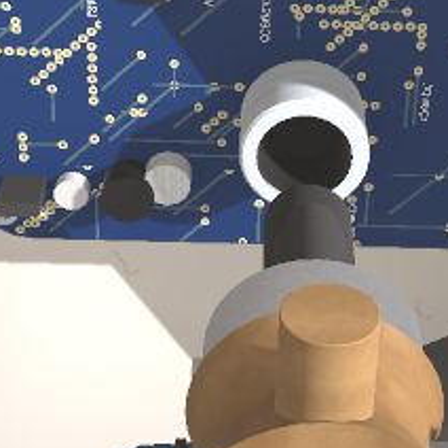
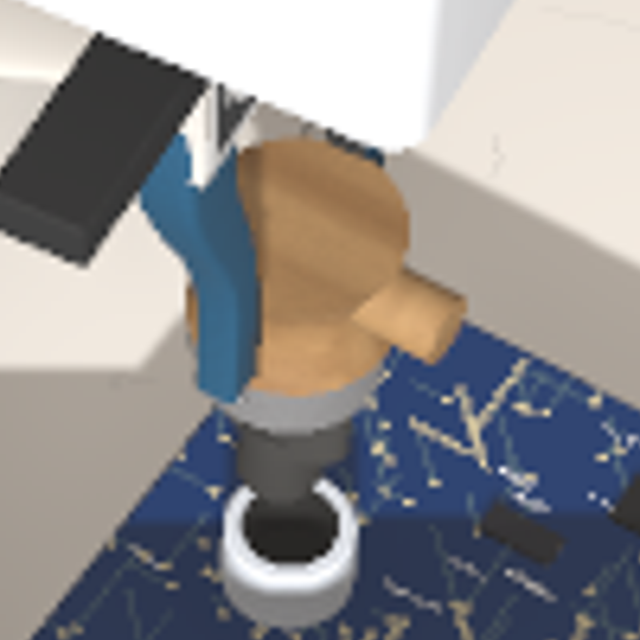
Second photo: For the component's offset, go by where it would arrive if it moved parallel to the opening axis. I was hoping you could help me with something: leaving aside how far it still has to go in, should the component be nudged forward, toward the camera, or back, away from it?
forward
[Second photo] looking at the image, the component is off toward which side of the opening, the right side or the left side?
the left side
